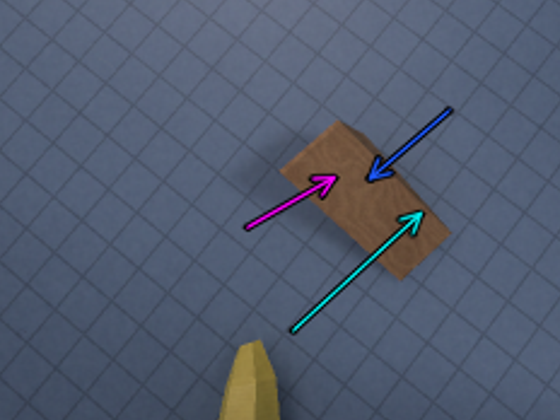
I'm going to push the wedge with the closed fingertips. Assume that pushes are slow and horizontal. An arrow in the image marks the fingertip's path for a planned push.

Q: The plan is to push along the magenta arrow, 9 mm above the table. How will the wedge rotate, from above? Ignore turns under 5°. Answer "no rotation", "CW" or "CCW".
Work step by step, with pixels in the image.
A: The push goes from (247, 227) to (334, 177).
In the image, it goes mostly right.
The center of mass is at (361, 189). Projected to the push's height, it's at (365, 190).
The push's line passes above the center of mass.
Pushing right, above the center of mass, turns it clockwise.
Answer: CW
